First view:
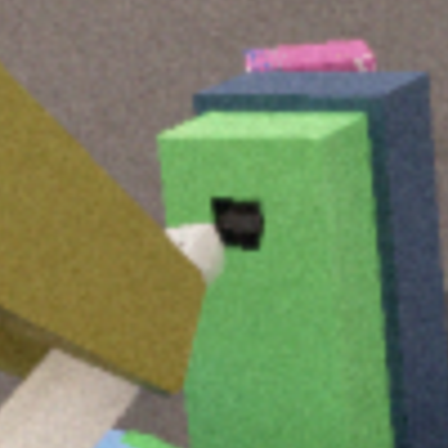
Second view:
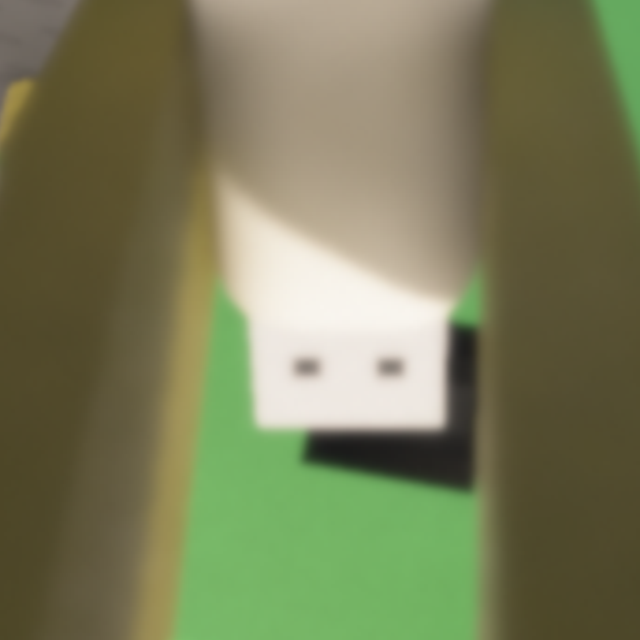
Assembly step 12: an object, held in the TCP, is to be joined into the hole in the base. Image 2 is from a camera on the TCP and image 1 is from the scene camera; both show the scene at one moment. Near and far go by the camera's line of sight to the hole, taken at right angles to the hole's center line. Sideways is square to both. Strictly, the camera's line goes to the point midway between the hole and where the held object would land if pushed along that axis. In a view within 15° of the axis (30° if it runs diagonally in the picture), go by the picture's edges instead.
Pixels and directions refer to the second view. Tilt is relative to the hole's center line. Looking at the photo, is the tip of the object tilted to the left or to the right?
To the left.
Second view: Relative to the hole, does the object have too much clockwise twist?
No.
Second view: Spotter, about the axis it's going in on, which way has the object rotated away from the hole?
Counterclockwise
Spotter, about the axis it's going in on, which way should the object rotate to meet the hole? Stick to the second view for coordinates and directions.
Clockwise
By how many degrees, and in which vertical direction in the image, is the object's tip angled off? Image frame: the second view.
18° down
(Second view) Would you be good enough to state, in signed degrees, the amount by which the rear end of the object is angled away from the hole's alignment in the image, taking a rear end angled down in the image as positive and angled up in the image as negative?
-18°
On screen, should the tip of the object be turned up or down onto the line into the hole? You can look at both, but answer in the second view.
up
